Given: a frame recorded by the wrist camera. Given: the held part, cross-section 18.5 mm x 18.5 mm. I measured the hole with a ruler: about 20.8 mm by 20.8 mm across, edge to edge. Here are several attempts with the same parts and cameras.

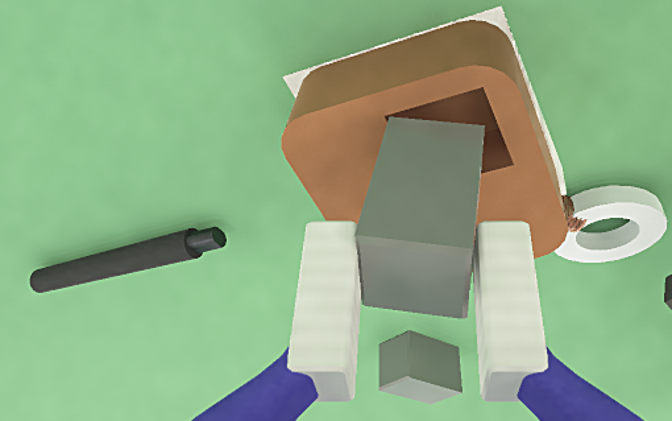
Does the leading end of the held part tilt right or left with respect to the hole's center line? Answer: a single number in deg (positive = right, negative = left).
6.0
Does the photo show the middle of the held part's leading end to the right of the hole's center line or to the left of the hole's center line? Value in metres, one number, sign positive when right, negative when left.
-0.003
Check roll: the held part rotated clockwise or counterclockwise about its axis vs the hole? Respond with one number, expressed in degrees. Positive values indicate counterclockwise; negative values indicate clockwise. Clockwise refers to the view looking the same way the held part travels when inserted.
-21.4
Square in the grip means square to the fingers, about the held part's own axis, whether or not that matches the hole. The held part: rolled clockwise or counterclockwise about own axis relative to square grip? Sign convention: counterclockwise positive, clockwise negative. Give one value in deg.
0.4
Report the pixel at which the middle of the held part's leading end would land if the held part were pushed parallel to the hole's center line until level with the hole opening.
(436, 145)
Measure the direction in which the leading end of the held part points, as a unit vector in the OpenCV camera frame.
[0.15, -0.60, 0.79]

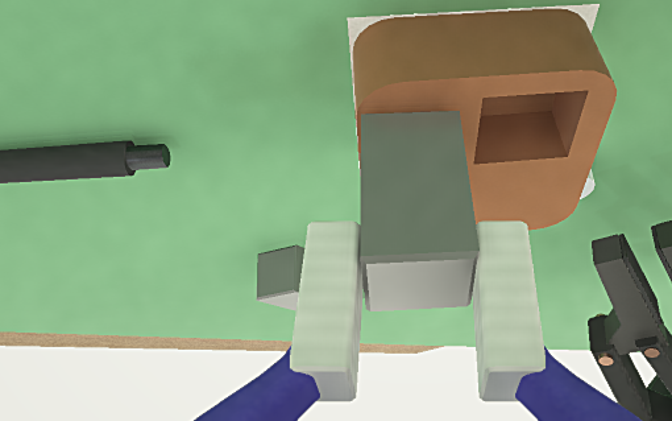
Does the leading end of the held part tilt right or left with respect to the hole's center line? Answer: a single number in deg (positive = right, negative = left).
2.9
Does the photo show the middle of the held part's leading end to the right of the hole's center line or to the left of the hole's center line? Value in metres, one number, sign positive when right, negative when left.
-0.024
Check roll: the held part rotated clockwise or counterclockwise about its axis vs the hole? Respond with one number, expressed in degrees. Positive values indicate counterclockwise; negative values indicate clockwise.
0.4
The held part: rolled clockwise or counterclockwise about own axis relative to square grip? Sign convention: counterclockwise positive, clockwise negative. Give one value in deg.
-0.8
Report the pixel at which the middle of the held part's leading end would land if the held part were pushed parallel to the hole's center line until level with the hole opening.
(409, 138)
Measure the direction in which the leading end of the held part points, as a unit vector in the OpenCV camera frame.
[-0.06, -0.72, 0.70]

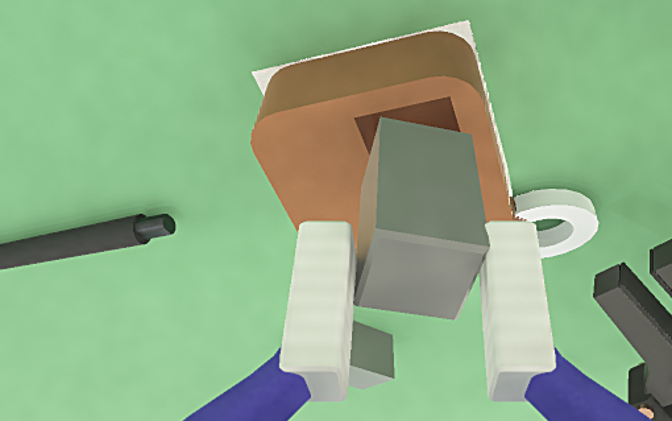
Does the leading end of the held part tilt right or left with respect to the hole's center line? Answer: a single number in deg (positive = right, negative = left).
-0.9
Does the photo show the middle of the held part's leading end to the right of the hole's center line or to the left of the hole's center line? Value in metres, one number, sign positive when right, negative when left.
0.000
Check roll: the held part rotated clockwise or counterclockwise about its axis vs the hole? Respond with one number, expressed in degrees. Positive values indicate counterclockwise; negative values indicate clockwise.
-29.4
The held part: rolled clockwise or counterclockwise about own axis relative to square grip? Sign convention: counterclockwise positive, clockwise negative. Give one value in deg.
-14.3
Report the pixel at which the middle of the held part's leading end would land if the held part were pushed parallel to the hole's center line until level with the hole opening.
(414, 134)
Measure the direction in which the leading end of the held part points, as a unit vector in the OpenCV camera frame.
[-0.03, -0.54, 0.84]

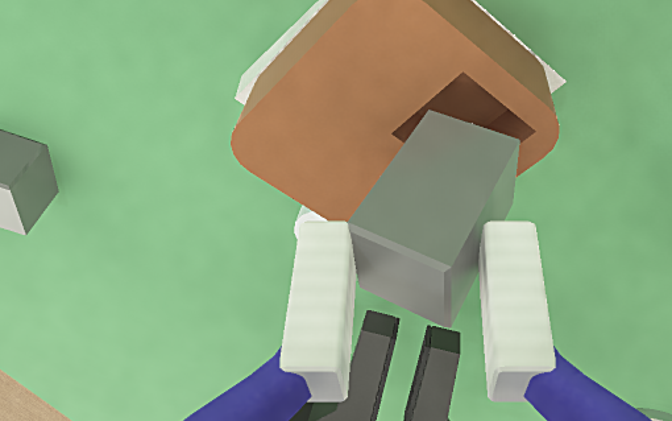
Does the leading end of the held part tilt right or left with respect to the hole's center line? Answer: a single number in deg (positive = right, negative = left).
26.3
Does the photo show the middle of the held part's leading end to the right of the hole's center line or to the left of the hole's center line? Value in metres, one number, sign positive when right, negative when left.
0.002
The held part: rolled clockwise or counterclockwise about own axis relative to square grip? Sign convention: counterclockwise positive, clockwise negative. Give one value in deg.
2.1
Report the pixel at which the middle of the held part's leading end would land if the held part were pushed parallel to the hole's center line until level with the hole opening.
(472, 139)
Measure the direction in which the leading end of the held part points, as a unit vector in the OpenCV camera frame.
[0.46, -0.60, 0.66]
